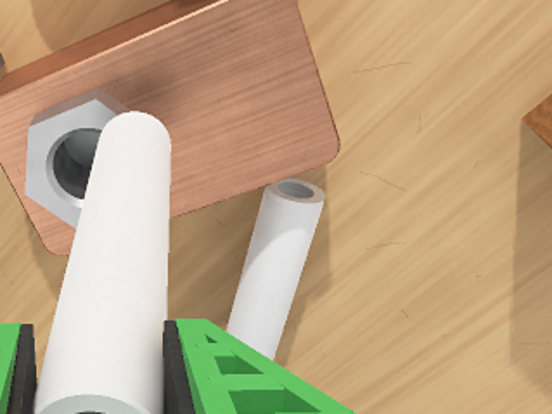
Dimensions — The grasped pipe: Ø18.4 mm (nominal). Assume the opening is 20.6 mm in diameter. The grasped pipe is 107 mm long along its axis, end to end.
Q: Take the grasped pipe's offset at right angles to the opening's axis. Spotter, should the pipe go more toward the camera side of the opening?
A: No
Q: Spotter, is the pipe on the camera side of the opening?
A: Yes
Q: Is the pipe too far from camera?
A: No
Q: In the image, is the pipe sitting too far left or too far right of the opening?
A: Right
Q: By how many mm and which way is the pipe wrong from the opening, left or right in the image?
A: 10.7 mm right
